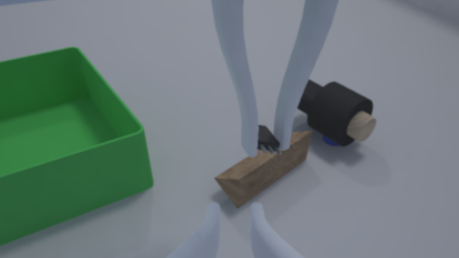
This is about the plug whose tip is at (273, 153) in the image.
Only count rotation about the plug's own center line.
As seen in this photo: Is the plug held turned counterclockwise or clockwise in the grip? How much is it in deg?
clockwise, 18.5°
